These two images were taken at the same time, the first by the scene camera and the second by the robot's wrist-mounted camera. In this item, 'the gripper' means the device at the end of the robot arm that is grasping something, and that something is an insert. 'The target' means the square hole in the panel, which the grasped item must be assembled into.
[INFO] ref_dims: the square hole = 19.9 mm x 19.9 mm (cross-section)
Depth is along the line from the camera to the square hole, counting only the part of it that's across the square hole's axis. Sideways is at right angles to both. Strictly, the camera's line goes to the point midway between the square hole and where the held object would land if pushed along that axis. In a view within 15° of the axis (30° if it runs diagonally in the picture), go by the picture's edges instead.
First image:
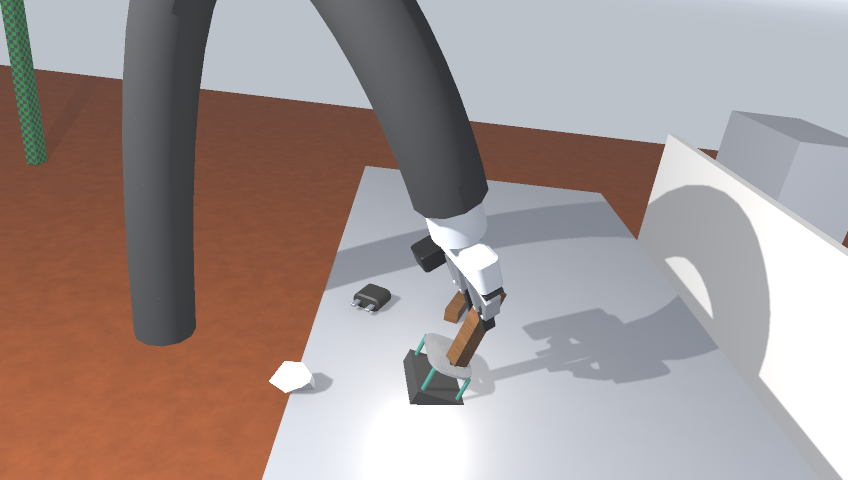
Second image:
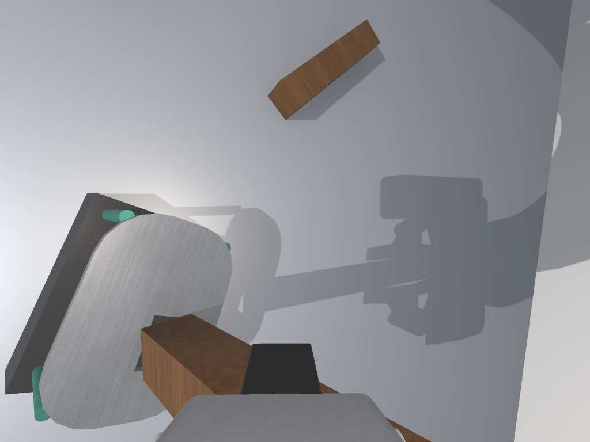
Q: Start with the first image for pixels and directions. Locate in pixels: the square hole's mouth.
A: [456, 361]
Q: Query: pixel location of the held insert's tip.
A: [456, 361]
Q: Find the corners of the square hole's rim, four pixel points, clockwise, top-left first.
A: [447, 354], [462, 358], [465, 369], [450, 364]
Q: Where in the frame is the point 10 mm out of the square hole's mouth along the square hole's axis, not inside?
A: [460, 354]
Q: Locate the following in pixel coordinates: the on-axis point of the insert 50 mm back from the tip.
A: [475, 325]
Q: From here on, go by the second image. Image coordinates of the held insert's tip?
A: [168, 344]
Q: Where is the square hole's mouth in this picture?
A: [170, 343]
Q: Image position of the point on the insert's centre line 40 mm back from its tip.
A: [224, 389]
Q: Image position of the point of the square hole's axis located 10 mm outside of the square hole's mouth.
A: [181, 352]
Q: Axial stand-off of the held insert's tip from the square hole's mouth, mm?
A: 0.6 mm
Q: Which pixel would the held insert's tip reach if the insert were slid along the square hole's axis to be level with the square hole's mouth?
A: [168, 344]
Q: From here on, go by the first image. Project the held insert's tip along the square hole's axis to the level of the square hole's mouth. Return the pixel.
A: [455, 361]
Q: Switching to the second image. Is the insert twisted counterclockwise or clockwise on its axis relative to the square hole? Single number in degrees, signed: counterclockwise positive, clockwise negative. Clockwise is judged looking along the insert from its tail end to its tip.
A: 22
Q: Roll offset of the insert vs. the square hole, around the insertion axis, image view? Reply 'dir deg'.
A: ccw 22
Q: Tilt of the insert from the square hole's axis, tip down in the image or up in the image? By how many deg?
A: Down, 2°
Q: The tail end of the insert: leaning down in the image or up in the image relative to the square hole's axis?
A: Up
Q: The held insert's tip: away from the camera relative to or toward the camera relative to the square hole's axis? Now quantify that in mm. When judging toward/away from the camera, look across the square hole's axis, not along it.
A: Toward, 0.6 mm
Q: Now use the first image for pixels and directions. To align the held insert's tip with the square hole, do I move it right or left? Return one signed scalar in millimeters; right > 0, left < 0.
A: 0.7
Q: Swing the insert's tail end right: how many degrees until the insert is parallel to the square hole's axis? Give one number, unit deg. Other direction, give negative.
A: 1
